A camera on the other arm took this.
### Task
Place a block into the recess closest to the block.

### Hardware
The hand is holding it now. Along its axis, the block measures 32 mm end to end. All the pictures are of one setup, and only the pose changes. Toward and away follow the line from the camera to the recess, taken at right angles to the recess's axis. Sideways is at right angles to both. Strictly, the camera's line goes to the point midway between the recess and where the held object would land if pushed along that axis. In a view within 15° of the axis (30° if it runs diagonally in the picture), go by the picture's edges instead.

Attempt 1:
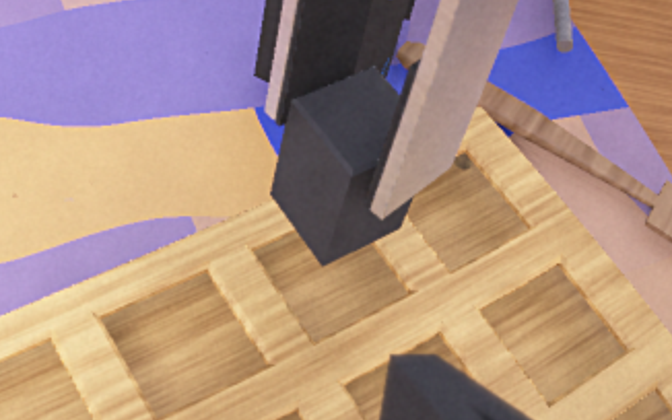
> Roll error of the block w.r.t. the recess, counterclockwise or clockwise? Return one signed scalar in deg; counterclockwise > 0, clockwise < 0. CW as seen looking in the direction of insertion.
0
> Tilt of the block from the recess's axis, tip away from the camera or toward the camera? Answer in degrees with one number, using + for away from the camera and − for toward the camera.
0
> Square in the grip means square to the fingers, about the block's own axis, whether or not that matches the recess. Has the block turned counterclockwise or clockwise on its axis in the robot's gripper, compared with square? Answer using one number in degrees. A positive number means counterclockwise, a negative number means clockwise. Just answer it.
-10
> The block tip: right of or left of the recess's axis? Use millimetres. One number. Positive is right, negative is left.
-3

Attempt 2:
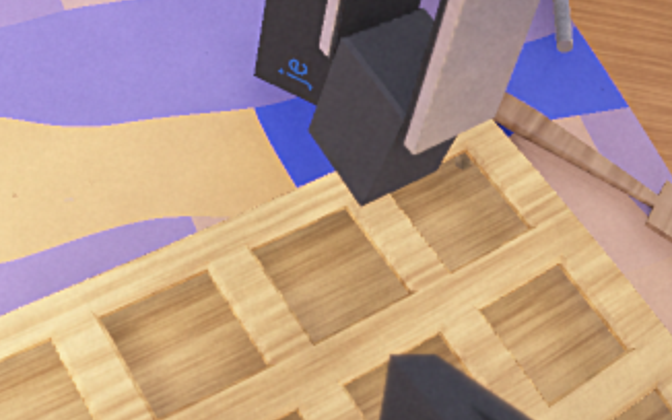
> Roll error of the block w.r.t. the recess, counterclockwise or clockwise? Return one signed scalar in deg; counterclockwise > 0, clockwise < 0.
0
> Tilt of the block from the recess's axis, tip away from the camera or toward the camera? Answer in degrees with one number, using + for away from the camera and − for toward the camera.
+4
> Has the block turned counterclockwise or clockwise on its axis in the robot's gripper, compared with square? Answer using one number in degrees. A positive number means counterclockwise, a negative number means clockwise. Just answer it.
0
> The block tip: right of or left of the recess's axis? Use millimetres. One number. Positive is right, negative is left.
0

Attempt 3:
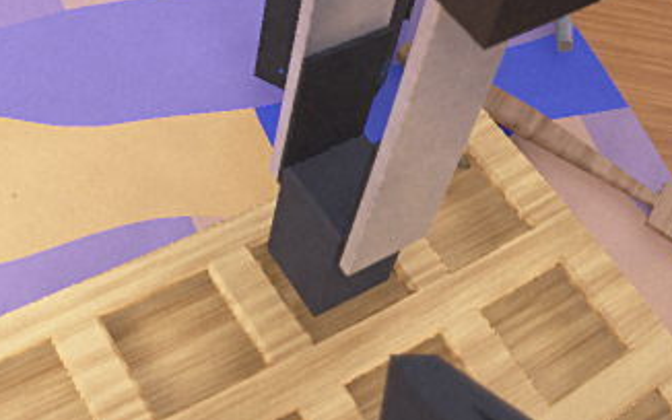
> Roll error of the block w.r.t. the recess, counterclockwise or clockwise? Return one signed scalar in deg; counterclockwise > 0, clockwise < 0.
0
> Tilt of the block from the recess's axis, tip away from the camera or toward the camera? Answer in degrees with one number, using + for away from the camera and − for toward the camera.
+1
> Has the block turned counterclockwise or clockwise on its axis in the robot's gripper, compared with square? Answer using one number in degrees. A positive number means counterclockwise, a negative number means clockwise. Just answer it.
0
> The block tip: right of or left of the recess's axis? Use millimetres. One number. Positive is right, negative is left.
-1

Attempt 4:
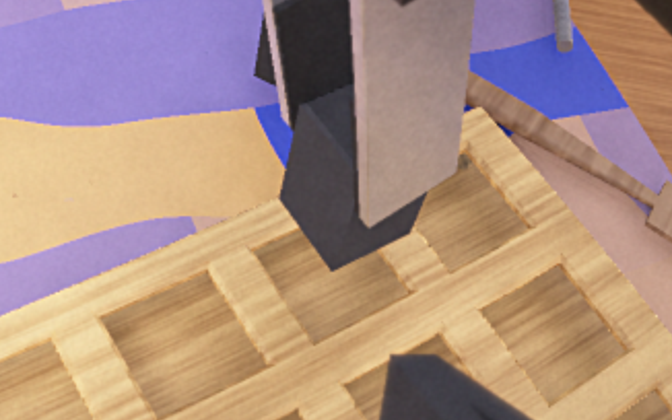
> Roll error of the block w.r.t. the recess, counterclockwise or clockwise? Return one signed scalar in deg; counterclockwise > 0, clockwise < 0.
0
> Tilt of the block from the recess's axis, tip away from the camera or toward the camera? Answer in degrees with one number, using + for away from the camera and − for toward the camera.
0
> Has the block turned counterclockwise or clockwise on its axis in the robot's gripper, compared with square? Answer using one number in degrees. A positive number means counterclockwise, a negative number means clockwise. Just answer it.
0
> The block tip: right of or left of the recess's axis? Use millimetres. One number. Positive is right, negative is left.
-1

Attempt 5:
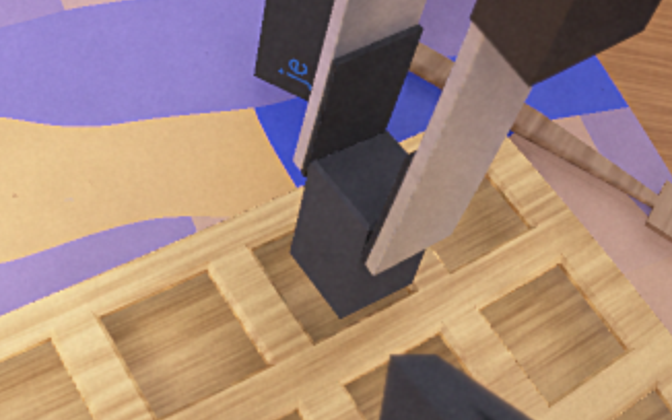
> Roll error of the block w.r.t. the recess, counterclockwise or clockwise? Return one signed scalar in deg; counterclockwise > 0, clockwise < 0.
0
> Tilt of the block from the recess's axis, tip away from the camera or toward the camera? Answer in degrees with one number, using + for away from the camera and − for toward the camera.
-4
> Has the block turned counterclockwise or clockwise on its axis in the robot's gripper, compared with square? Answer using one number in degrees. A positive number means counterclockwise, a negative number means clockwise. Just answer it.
0
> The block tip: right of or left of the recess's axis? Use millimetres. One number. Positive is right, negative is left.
+4
